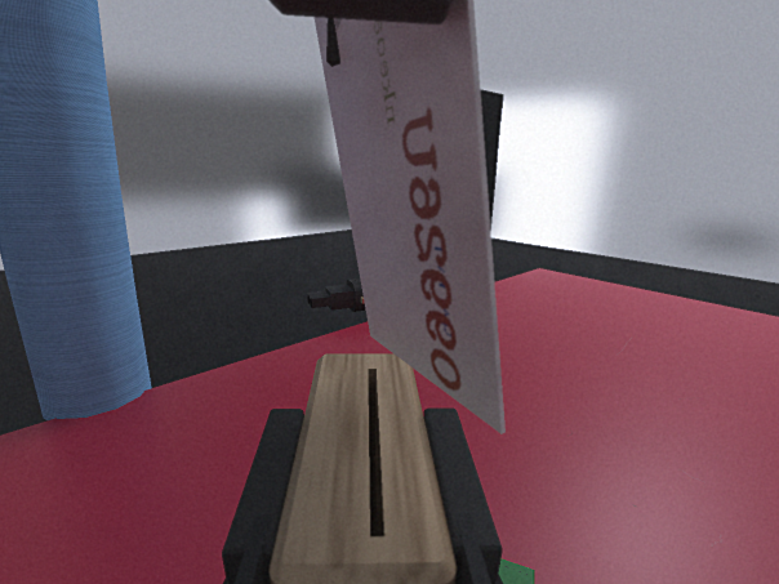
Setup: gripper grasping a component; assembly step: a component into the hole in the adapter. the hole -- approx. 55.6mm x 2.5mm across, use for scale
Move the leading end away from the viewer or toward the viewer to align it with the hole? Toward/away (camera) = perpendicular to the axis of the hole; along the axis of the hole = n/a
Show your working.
Leading end at (420,372), hole at (374,429)
Gap along the axis ≈ 14.1 mm
Pushed straight in, it lands at (418,423)
Its miss has a component of 8.6 px away from the viewer
Scale that way ≈ 2.71 px/mm
Offset = 8.6 / 2.71 = 3.2 mm
Final answer: Toward

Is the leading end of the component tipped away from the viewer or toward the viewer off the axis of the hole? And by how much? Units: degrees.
Toward, 1 degree

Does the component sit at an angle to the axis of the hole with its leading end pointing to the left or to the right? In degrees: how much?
Right, 10 degrees

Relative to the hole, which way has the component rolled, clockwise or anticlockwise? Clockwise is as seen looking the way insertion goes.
Anticlockwise

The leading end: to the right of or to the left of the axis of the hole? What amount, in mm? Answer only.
Right, 10.5 mm

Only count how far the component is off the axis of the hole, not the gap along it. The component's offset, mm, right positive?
10.5 mm
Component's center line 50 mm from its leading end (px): (389,147)
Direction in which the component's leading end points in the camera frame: [0.16, 0.94, 0.29]
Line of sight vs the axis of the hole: 51 degrees
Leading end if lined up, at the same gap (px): (374,377)
